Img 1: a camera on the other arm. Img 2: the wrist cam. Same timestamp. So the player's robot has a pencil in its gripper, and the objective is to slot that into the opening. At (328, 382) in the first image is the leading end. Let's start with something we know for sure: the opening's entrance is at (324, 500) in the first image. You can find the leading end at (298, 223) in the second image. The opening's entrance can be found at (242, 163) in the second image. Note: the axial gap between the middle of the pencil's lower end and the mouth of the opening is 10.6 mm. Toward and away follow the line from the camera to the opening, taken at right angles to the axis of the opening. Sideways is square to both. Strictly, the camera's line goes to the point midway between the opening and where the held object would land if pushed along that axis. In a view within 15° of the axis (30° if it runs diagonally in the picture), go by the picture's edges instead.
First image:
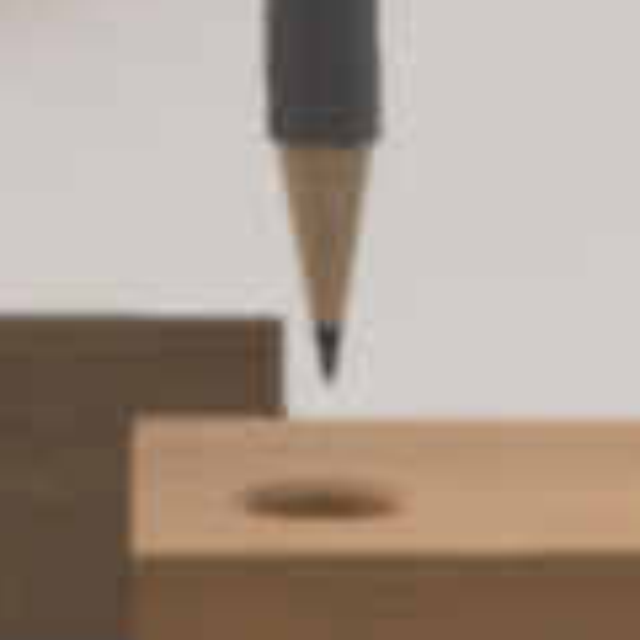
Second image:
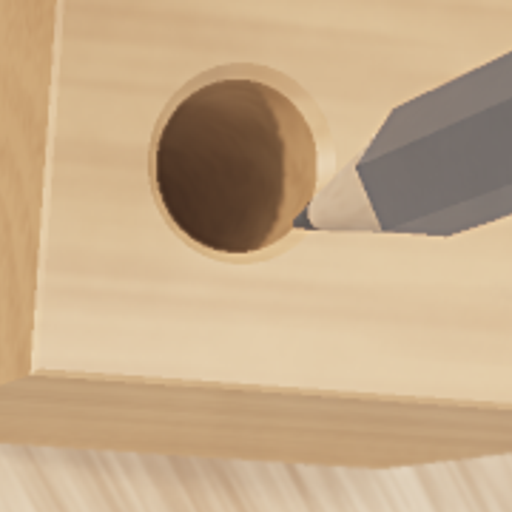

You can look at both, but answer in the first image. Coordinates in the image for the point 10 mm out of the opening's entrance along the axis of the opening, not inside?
(321, 375)

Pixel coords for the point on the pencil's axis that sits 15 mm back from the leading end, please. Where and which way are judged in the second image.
(396, 182)

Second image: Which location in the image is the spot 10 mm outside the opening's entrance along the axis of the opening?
(297, 135)

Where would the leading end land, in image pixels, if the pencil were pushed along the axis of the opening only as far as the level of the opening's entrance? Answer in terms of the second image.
(239, 247)

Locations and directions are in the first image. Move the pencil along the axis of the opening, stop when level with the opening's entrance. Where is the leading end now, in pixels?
(331, 517)

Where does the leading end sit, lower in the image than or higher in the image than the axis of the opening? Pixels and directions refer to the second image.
lower

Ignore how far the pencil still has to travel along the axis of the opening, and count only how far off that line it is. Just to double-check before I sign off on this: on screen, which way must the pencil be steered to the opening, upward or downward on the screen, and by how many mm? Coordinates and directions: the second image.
Upward, 5.5 mm
